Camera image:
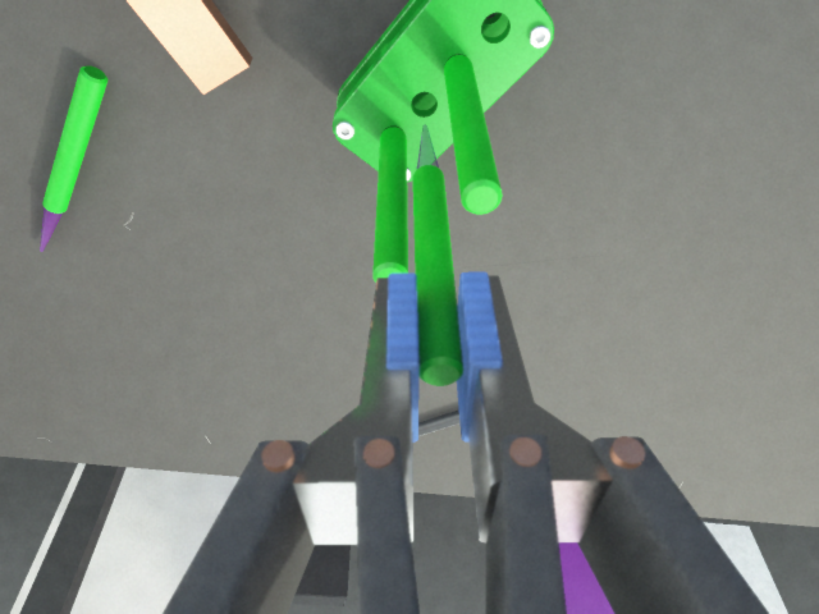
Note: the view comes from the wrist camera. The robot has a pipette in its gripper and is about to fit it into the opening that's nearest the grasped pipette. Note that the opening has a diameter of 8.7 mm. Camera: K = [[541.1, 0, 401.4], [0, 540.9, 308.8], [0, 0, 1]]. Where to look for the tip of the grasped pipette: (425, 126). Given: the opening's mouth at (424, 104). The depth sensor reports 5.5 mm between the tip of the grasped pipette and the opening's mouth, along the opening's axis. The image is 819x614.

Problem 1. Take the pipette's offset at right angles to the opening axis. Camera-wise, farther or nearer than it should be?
Farther
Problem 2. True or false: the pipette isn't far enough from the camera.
False
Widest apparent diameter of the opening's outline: 27 px
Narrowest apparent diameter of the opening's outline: 25 px
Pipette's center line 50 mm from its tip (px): (430, 218)
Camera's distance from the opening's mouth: 18.9 cm
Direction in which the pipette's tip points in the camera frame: [0.00, -0.72, 0.70]
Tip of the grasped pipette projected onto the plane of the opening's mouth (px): (424, 118)
